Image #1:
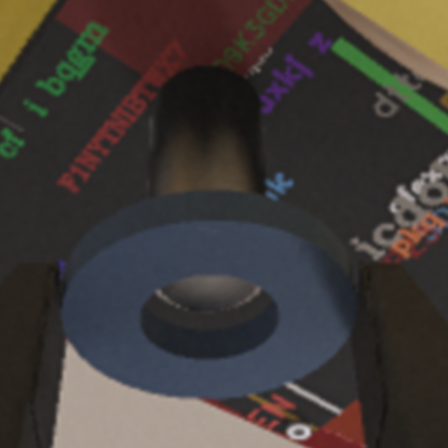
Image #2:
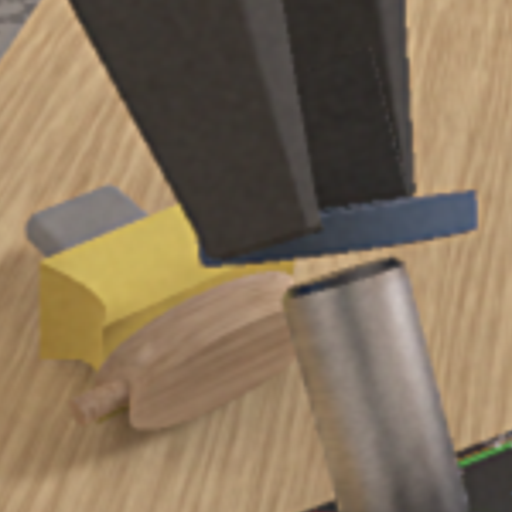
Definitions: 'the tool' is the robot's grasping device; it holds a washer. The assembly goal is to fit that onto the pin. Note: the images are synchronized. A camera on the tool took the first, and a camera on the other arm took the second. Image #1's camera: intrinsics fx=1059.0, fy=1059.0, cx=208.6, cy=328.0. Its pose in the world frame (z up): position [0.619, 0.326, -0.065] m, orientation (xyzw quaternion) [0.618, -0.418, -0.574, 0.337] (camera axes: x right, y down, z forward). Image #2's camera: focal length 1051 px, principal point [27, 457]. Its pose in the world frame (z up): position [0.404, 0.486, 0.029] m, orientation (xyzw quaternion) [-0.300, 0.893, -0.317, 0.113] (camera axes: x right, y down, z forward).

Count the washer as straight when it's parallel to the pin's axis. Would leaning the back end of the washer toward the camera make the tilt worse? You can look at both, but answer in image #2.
Yes
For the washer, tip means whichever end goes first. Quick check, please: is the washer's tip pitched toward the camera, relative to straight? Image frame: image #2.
No
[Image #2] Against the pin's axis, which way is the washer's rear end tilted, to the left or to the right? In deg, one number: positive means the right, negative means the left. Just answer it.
9.6
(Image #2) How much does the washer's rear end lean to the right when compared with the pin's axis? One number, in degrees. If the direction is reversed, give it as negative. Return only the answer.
9.6
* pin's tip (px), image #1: [206, 270]
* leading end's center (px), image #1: [208, 288]
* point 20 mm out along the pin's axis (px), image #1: [206, 357]
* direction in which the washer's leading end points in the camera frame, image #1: [-0.03, -0.80, 0.59]
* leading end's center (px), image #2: [333, 247]
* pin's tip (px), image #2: [339, 272]
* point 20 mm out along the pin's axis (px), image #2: [309, 160]
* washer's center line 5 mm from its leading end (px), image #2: [331, 218]
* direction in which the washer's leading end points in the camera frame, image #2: [0.15, 0.97, 0.21]
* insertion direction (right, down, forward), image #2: [0.30, 0.95, 0.13]
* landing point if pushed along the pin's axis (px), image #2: [340, 272]
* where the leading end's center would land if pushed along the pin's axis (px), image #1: [208, 270]
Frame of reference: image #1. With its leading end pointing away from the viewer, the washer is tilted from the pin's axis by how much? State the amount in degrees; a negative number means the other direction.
-9.5
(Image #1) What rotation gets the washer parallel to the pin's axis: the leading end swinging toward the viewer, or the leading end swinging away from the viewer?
away
